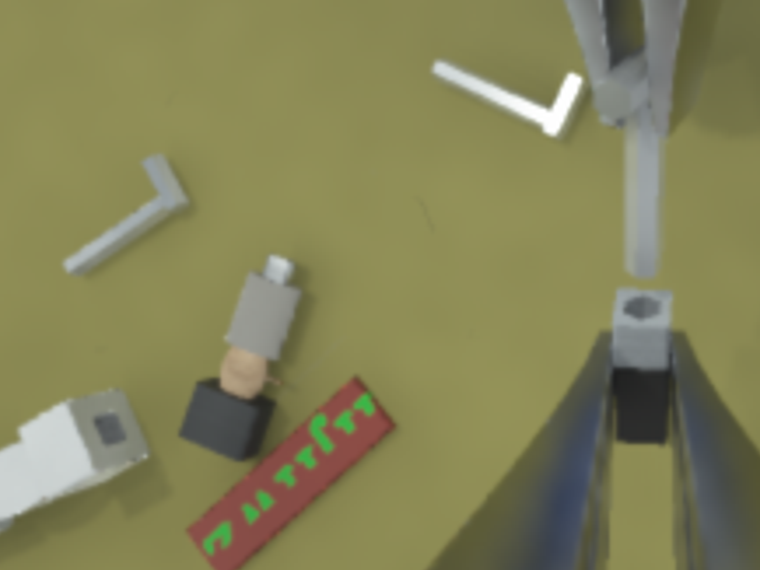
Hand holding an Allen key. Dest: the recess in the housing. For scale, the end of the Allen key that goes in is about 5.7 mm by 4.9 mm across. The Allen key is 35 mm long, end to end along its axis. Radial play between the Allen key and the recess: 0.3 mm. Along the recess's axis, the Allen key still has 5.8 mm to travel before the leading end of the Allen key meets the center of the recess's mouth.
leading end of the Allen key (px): (643, 269)
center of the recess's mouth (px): (642, 307)
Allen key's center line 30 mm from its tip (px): (647, 83)
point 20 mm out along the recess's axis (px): (642, 191)
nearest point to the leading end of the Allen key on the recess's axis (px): (642, 275)
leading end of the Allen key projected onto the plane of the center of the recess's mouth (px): (643, 301)
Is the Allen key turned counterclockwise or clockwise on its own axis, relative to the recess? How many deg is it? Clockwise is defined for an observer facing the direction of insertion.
Can't tell exactly from this view: somewhere between 47° clockwise and 10° clockwise. I'd look again from closer, or from another side.
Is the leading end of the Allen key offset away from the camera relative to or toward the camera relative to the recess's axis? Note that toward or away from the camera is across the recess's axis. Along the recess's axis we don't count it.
away
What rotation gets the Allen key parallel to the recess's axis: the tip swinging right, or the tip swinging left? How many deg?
right, 1°
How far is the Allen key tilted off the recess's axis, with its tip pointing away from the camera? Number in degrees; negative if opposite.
1
